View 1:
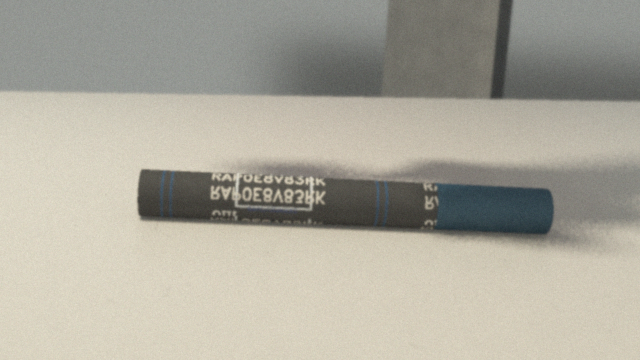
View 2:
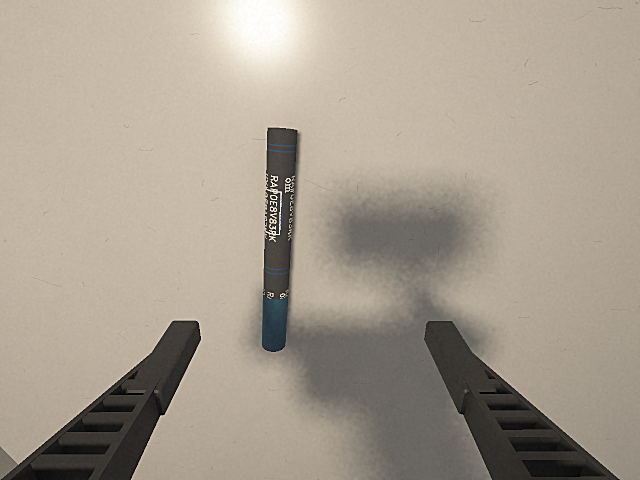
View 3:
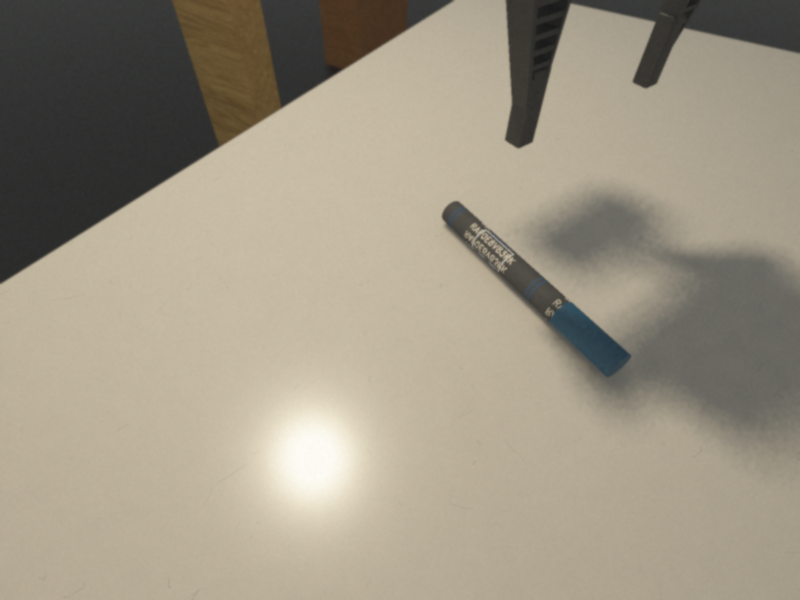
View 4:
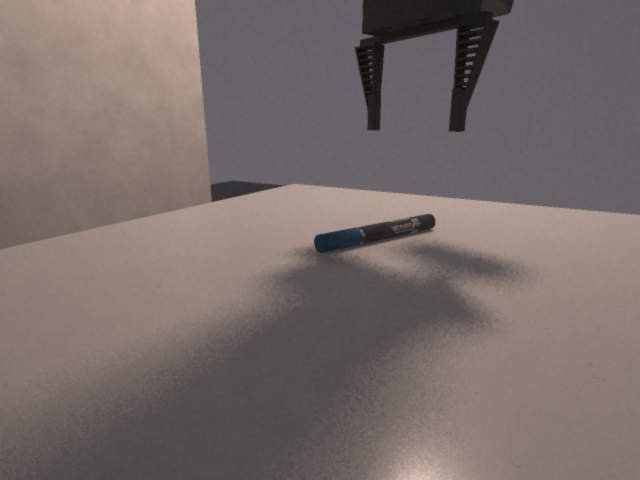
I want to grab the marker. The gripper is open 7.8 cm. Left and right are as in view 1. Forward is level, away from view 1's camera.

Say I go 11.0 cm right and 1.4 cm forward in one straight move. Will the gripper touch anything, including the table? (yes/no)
no
